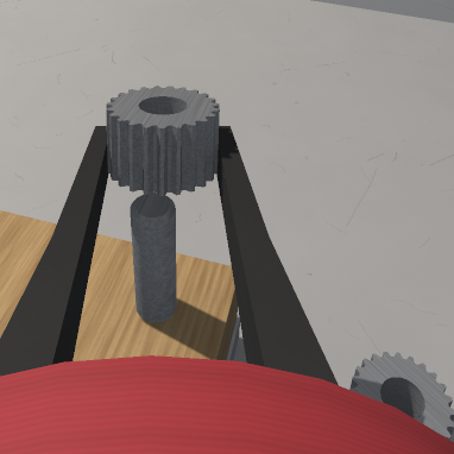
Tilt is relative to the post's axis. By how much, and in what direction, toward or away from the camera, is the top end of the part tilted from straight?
13.1° away from the camera

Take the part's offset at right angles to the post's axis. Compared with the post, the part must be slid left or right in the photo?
Left

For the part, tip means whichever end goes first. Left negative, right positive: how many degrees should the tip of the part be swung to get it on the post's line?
1.7°

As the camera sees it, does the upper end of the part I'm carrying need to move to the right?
No

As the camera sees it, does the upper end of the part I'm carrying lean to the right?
Yes

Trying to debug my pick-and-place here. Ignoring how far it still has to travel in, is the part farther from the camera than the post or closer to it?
Farther
